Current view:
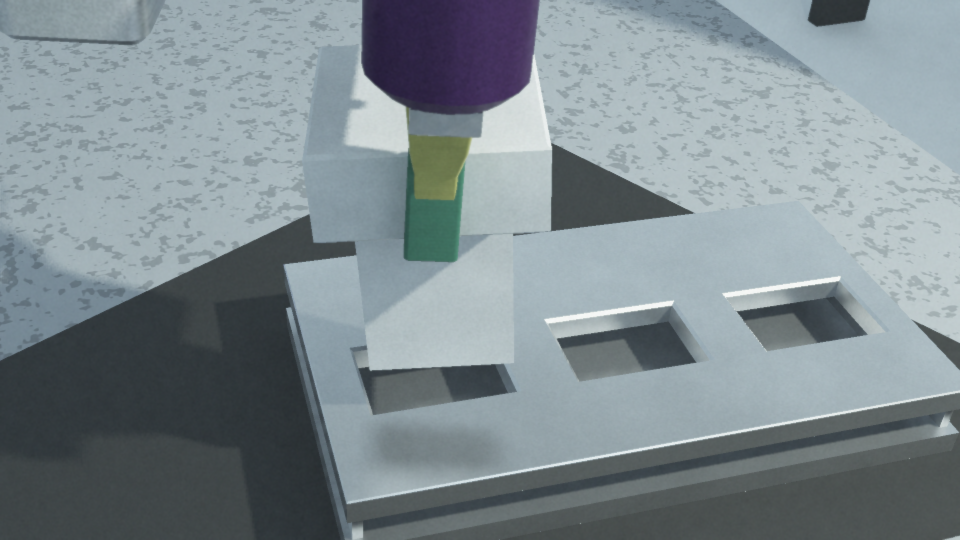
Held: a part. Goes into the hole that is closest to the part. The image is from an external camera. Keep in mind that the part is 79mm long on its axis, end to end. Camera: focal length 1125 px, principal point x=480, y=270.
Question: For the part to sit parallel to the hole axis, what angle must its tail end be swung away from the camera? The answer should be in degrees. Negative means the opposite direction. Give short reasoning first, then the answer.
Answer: Tip at x=441, y=337
20 mm back along its center line: x=437, y=281
If it were straight, that would be at x=443, y=280
The difference has a component of 1.1 px nearer to the camera
At about 2.17 px/mm, that's 1.1 / 2.17 = 0.5 mm
Its tail end leans asin(0.5 / 20) = 1° that way, so its tip points further from the camera
Answer: 1

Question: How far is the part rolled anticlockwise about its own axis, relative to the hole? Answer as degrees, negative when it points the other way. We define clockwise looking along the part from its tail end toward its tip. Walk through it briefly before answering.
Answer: Across its tip, its midline runs from x=371, y=340 to x=511, y=333
Matched to the hole, that would run from x=372, y=351 to x=507, y=322
So it's rolled about 14° clockwise
Answer: -14

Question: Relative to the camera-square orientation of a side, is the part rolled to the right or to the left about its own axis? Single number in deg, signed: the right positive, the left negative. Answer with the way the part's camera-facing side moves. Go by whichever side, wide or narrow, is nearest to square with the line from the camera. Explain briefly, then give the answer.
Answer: Across its tip, its midline runs from x=371, y=340 to x=511, y=333
Square to the camera, that would run from x=371, y=341 to x=510, y=332
So it's rolled about 1° to the left
Answer: -1

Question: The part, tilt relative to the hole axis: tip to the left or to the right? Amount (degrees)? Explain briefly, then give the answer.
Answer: Tip at x=441, y=337
20 mm back along its center line: x=437, y=281
If it were straight, that would be at x=443, y=280
The difference has a component of 5.8 px to the left
At about 3.64 px/mm, that's 5.8 / 3.64 = 1.6 mm
Its tail end leans asin(1.6 / 20) = 5° that way, so its tip points to the right
Answer: Right, 5°

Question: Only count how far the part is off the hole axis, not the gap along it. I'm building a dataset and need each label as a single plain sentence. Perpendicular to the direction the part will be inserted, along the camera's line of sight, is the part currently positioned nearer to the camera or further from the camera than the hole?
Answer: It is positioned nearer to the camera.

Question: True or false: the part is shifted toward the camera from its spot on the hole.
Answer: True
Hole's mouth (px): x=434, y=369
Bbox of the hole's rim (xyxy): [353, 329, 517, 412]
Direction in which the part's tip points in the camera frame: [0.03, 0.79, 0.61]
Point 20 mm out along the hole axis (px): x=436, y=317
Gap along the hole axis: 21.6 mm
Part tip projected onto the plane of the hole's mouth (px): x=438, y=393
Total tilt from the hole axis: 5°
